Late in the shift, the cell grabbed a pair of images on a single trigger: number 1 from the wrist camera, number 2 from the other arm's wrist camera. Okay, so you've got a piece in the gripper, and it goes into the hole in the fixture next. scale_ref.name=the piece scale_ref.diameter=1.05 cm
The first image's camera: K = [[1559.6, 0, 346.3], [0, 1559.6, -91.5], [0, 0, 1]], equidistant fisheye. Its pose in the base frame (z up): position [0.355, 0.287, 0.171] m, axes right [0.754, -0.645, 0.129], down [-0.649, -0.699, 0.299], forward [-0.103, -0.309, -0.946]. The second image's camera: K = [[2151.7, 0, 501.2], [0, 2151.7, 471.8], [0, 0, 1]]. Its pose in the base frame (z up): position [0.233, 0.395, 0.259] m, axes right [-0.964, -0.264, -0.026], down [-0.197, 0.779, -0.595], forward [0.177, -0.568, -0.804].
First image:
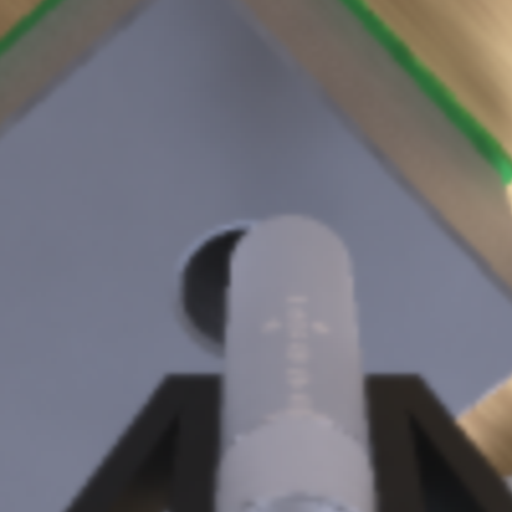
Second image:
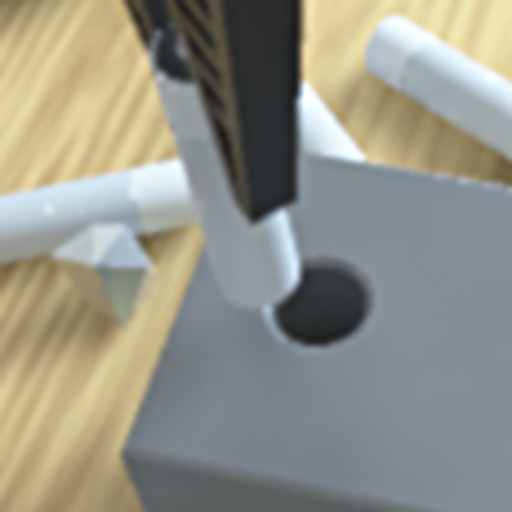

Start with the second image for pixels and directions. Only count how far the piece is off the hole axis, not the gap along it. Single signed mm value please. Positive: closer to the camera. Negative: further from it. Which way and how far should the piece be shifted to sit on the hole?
2
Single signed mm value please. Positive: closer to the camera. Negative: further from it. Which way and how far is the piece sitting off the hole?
-2
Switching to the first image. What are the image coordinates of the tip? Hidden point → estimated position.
(290, 268)
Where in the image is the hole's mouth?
(249, 294)
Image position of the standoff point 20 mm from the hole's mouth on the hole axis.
(245, 401)
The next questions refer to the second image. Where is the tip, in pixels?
(258, 275)
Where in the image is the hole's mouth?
(318, 302)
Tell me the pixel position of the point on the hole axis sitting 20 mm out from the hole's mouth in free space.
(296, 211)
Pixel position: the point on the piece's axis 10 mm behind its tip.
(245, 230)
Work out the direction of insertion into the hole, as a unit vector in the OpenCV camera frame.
[0.06, 0.49, 0.87]
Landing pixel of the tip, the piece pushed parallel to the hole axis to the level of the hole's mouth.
(266, 304)
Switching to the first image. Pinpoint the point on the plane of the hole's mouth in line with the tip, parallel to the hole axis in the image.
(289, 238)
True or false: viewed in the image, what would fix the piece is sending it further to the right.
False
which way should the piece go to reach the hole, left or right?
left
